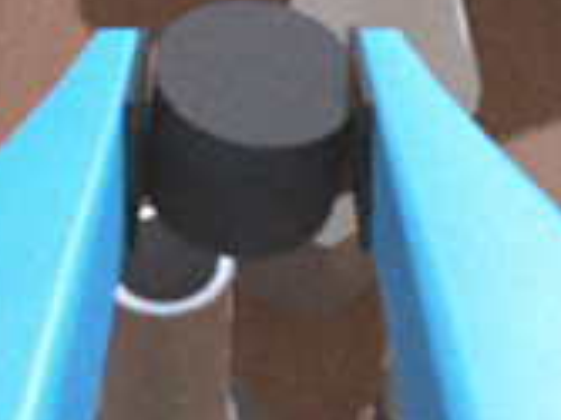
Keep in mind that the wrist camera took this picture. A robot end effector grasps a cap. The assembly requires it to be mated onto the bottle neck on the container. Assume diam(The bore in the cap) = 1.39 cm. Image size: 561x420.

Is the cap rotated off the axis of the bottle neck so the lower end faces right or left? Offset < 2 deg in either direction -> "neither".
left
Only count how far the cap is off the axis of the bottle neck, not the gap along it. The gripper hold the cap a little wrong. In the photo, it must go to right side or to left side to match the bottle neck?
Left side
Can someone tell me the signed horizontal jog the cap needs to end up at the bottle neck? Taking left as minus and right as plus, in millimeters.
-6.6 mm
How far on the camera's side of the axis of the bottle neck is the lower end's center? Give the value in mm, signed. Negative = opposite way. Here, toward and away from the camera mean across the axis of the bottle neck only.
-0.3
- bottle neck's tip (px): (165, 256)
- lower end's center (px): (239, 182)
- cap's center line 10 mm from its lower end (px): (253, 100)
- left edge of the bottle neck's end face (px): (97, 256)
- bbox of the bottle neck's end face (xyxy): [97, 203, 233, 314]
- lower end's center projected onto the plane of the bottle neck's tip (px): (236, 255)
